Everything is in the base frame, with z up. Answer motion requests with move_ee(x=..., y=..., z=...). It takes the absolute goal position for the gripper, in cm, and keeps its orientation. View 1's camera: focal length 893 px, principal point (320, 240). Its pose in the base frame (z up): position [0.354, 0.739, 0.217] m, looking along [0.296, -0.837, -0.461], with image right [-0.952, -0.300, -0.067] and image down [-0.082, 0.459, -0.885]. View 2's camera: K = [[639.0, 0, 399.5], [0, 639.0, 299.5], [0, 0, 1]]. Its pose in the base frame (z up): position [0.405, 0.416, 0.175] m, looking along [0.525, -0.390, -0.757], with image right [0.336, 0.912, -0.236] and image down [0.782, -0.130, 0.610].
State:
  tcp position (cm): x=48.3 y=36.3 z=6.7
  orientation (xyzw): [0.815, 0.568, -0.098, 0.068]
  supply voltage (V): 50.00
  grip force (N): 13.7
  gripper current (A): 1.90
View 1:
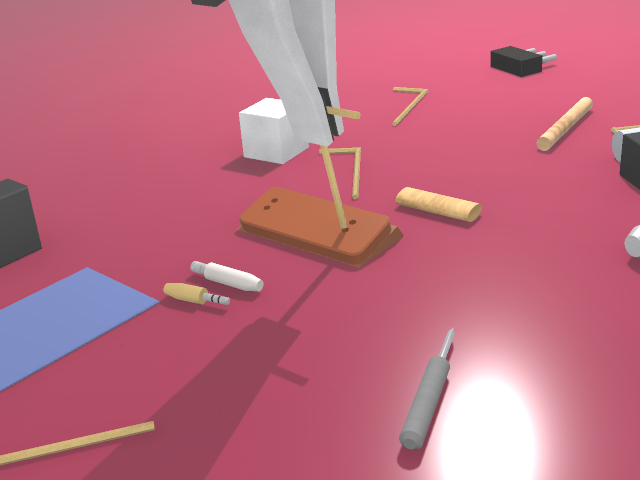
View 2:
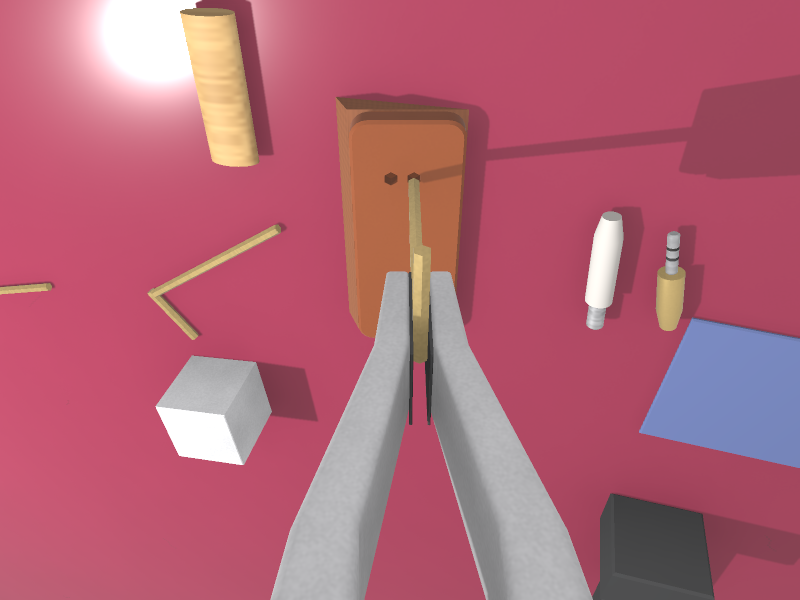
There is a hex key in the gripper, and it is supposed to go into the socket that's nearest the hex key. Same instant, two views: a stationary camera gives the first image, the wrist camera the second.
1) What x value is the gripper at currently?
48.3
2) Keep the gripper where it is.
move_ee(x=48.3, y=36.3, z=6.7)
